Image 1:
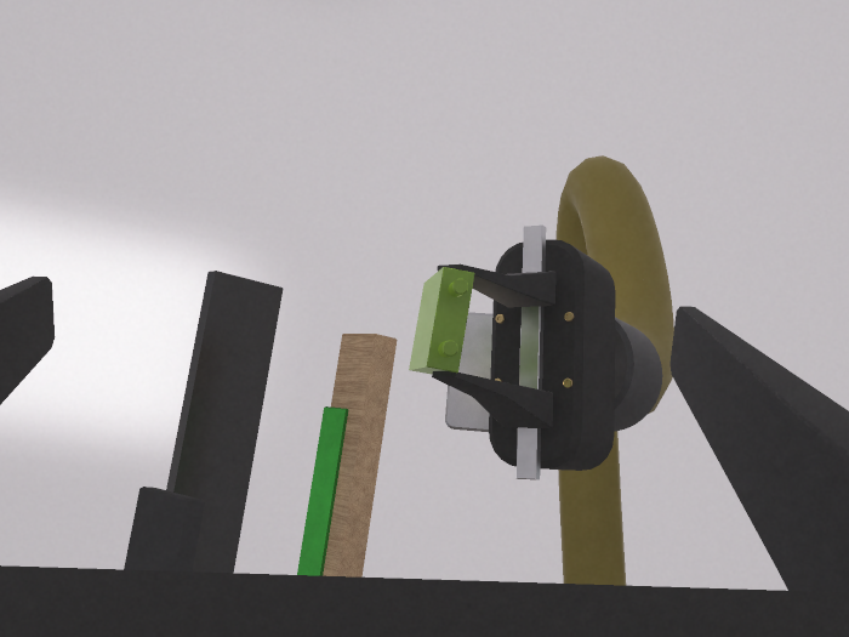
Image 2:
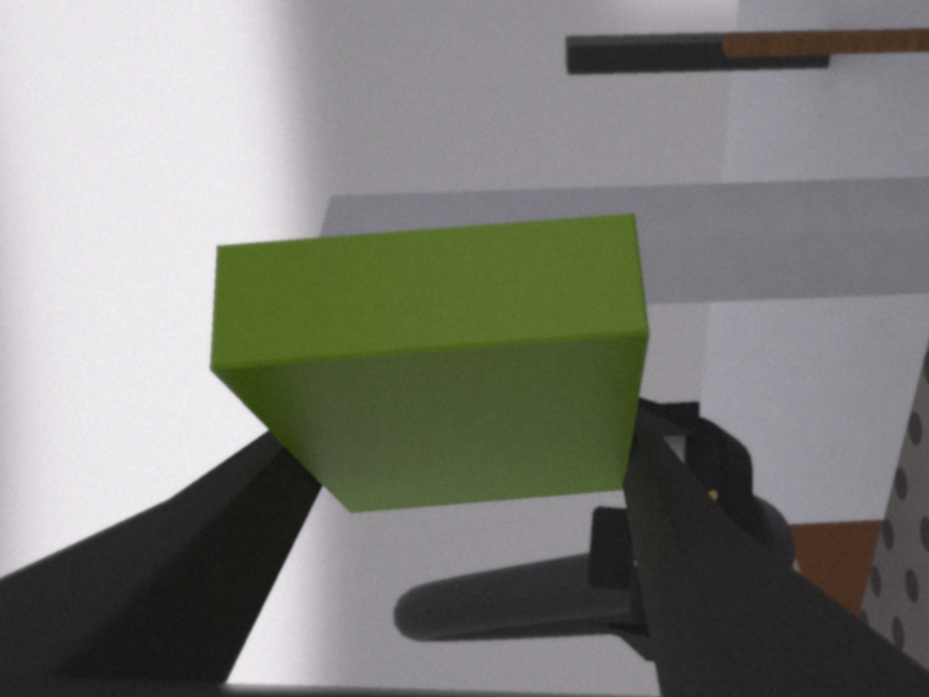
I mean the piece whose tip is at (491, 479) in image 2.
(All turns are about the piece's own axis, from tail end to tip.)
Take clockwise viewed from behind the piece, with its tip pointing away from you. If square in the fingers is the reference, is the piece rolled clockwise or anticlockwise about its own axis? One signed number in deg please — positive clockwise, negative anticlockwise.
-6.4
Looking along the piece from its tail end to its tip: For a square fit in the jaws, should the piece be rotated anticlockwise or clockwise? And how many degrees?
Clockwise, 6.4°
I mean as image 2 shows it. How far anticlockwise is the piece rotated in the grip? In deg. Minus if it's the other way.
+6.4
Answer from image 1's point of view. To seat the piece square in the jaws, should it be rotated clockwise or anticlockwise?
Anticlockwise
